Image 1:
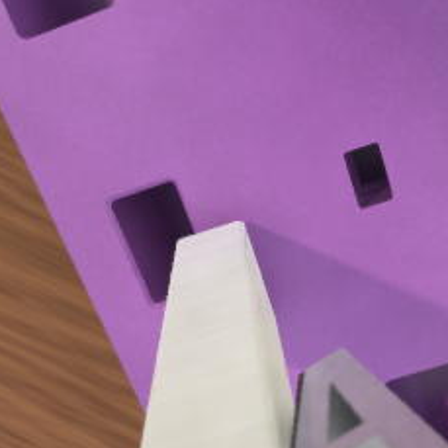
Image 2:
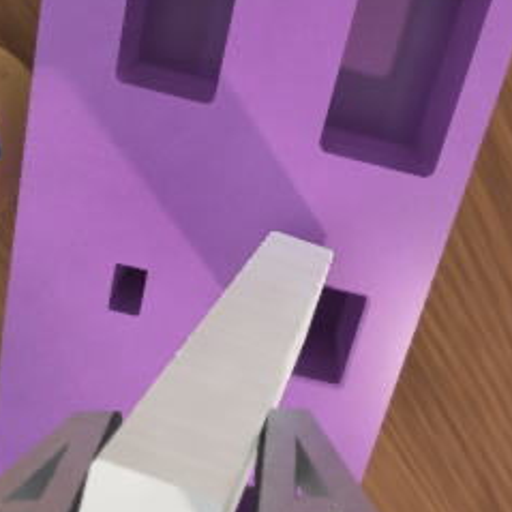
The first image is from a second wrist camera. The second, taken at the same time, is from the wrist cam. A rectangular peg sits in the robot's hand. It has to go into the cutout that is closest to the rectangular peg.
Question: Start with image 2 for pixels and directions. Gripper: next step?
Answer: Tilt the rectangular peg's back end 8 degrees right and 5 degrees away from the camera, pivoting on its leading end. Twist it 3 degrees counterclockwise, as seen from its back end. Shift the rectangular peg 6.2 mm right and 10.8 mm away from the camera. Then guide it straight in.
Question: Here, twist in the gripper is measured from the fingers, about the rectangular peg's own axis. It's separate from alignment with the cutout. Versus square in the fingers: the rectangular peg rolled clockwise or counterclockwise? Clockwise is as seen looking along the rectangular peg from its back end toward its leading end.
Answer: clockwise
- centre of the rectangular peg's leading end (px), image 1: (227,282)
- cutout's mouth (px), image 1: (162,245)
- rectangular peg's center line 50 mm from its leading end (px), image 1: (234,399)
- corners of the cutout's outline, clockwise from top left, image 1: (107,203), (172,180), (215,286), (153,306)
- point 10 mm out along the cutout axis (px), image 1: (148,260)
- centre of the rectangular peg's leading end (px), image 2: (286,289)
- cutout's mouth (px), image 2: (322,336)
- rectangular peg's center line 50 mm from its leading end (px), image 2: (227,397)
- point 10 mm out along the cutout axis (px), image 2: (324,359)
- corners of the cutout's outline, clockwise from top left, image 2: (304,283), (368,298), (339,387), (279,373)
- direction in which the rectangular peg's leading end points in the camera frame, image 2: [0.18, -0.38, 0.91]
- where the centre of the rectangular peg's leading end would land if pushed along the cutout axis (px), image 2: (287,282)
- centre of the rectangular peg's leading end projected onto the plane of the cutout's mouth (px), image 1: (230,277)
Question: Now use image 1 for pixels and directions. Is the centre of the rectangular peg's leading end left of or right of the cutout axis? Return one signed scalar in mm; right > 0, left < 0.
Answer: 11.3
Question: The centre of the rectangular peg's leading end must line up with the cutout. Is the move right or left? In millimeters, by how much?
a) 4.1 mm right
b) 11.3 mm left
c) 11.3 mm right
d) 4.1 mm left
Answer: b
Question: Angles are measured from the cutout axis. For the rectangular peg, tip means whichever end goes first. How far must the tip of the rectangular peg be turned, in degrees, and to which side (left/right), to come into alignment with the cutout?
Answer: 10 degrees, right
